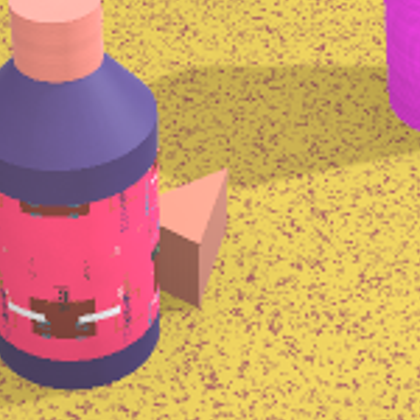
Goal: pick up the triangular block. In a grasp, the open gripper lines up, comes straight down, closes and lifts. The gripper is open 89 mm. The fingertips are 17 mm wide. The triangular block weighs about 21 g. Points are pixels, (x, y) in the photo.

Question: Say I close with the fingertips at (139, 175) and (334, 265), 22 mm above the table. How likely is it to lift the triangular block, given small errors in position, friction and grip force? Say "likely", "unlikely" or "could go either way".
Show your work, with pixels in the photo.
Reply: Way in: clear.
The fingers overlap it by 10 mm from their tips.
Width at the pads: 15 mm
Once gripped, the pads press on it about 20° from head-on.
Weight: about 21 g
Center of mass: (184, 238), 14 mm horizontally from the middle of where it's gripped
The pads can hold that.
Answer: likely
